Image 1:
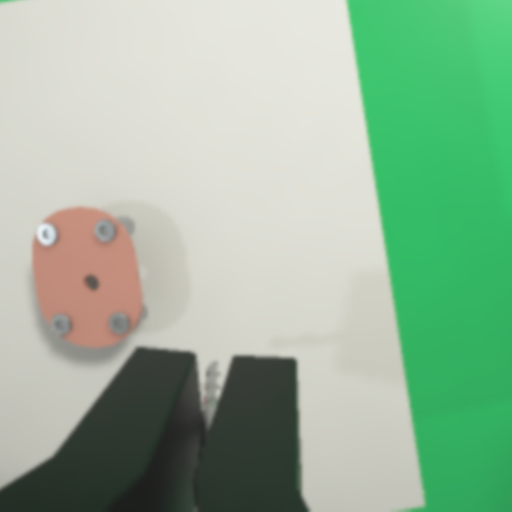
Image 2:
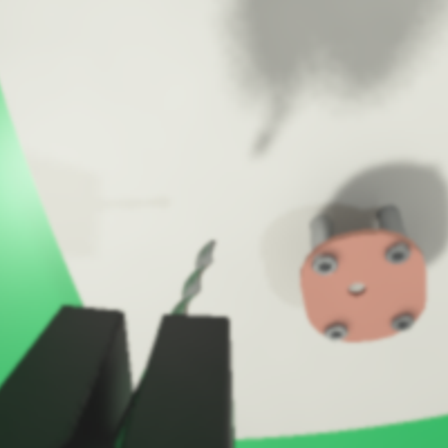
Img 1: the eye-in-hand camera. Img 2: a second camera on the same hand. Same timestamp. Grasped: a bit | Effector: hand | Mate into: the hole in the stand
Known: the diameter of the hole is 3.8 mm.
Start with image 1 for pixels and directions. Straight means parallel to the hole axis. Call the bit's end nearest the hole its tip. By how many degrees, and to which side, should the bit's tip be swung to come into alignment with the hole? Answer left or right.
10 degrees, right

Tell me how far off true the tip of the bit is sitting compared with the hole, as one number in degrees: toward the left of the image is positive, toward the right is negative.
10°
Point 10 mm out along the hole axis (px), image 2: (361, 325)
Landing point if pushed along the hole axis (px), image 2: (212, 234)
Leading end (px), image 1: (214, 366)
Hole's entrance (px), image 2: (356, 289)

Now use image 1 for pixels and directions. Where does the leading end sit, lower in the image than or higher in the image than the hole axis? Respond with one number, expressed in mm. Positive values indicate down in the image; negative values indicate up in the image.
15

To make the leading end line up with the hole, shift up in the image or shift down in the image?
Up
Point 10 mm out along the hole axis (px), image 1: (72, 290)
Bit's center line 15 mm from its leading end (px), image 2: (187, 298)
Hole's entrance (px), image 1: (91, 283)
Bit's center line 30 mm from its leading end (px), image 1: (211, 421)
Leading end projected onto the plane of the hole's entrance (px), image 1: (217, 362)
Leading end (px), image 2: (211, 244)

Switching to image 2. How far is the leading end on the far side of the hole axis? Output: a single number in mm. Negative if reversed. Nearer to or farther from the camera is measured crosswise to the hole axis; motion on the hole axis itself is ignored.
-15

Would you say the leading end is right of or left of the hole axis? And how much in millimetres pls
Left, 28 mm

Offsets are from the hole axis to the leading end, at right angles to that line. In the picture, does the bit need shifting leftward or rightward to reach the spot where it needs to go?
It needs shifting rightward.
